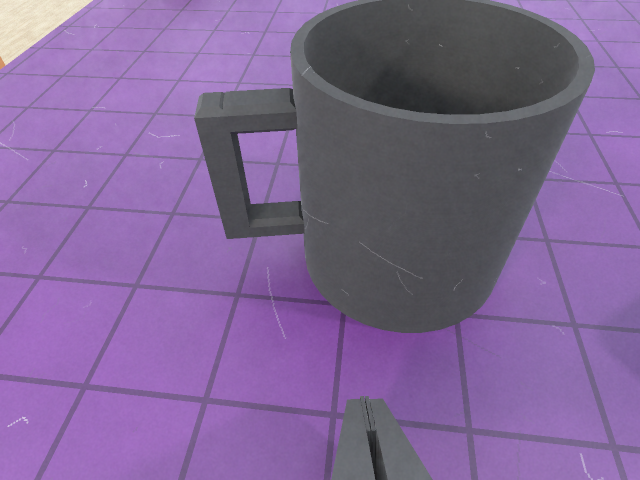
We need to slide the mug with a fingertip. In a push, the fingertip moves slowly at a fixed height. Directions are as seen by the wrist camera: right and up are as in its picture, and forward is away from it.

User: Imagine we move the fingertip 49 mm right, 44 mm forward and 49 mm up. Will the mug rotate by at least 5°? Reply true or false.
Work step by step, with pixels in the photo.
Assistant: The push goes from (364, 425) to (483, 242).
In the photo, it goes mostly up.
The center of mass is at (393, 184). Projected to the push's height, it's at (387, 229).
The push's line passes right of the center of mass.
Pushing up, right of the center of mass, turns it counterclockwise.
Answer: true
